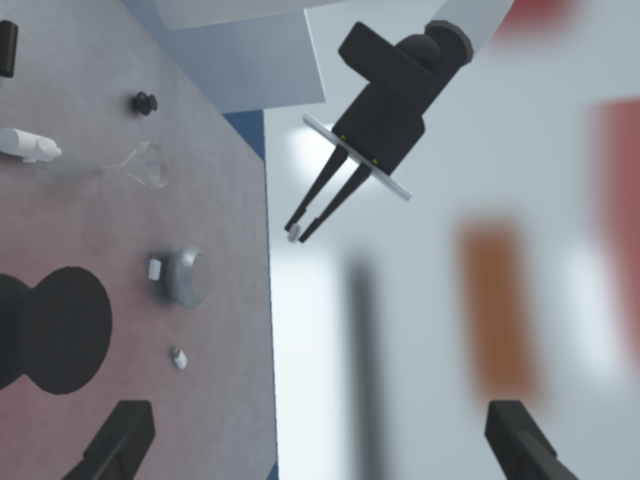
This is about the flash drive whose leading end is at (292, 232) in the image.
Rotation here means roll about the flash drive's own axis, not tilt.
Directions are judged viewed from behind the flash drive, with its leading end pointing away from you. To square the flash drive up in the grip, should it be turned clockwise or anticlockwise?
Anticlockwise

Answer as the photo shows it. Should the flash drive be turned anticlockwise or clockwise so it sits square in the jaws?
Clockwise
